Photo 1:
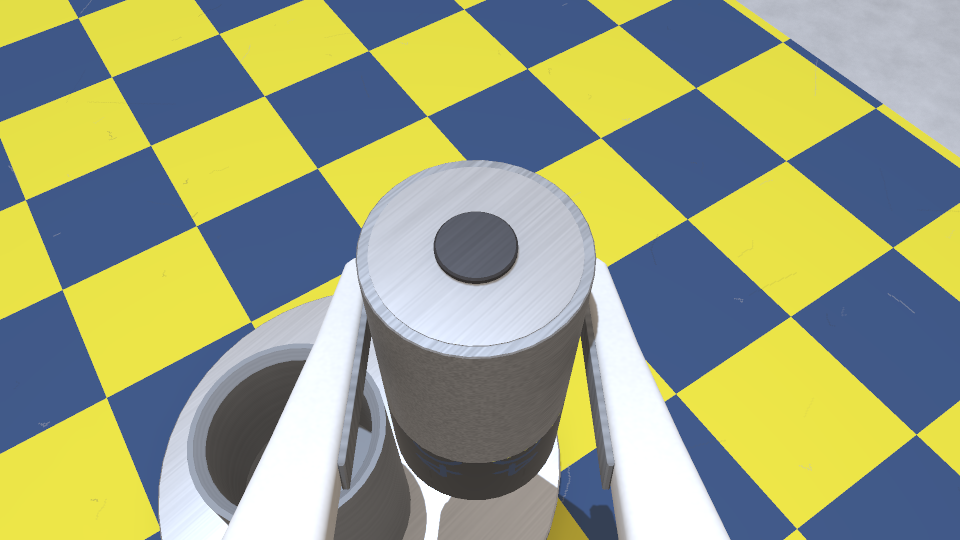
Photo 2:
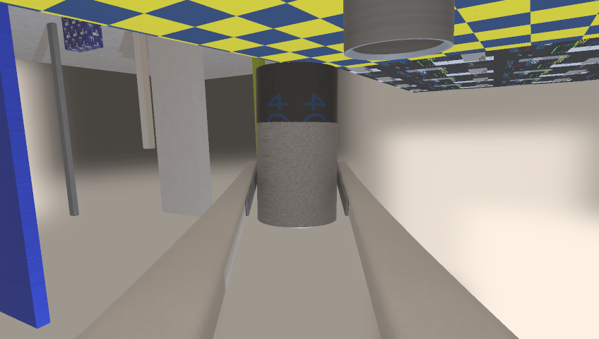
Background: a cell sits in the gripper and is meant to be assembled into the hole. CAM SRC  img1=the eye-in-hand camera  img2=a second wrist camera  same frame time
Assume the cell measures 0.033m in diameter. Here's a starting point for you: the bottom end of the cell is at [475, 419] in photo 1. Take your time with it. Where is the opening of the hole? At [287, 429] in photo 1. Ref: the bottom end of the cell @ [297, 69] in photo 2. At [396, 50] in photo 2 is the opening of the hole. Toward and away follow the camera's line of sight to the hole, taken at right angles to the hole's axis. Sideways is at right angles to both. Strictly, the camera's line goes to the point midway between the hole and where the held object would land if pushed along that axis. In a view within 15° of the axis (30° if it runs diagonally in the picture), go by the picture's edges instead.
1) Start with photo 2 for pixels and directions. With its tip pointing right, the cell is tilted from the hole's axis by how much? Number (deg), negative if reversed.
2
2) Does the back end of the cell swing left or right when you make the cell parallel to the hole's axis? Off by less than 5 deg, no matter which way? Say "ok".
ok
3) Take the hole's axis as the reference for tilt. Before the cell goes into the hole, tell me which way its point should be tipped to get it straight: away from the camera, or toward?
Toward
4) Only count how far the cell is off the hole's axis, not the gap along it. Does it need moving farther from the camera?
Yes.
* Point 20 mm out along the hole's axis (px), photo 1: [262, 387]
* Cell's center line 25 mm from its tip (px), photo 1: [475, 365]
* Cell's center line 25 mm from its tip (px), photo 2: [297, 132]
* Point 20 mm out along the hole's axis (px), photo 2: [396, 101]
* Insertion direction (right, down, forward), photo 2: [-0.03, -0.99, -0.14]
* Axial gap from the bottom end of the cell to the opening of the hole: 0.0062 m
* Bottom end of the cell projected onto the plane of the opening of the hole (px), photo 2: [296, 53]
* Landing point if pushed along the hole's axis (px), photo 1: [476, 431]
